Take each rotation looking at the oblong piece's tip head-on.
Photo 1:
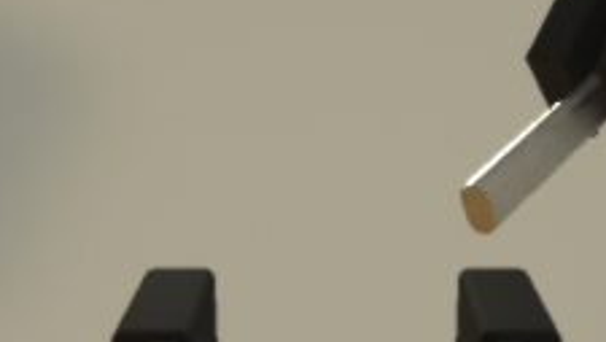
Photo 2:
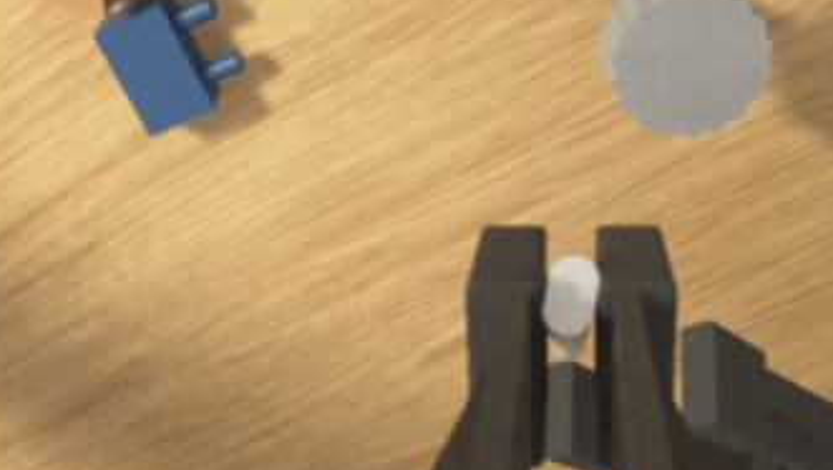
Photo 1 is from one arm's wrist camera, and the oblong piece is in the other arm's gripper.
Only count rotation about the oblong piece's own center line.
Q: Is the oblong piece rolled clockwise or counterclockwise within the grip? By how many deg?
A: Counterclockwise, 9.3°
